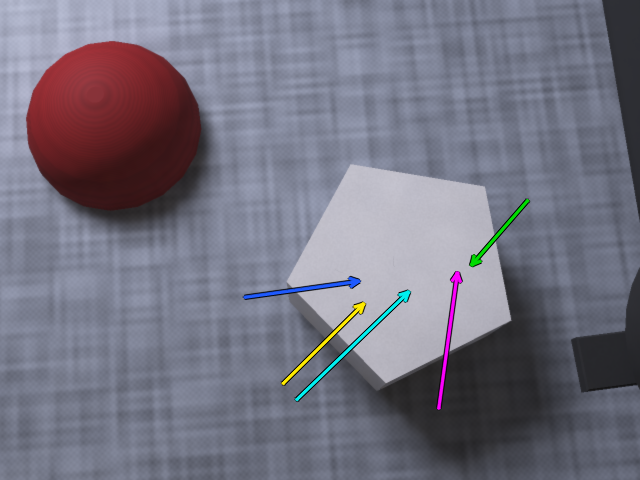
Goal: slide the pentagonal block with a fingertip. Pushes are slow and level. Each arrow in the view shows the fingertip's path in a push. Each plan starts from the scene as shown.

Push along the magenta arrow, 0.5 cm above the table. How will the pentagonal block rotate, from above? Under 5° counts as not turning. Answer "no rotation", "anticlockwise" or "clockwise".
anticlockwise

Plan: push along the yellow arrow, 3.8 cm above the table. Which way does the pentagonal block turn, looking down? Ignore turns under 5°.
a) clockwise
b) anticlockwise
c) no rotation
c

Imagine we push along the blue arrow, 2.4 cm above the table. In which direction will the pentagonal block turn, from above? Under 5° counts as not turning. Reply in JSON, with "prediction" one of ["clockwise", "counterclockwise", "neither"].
{"prediction": "neither"}
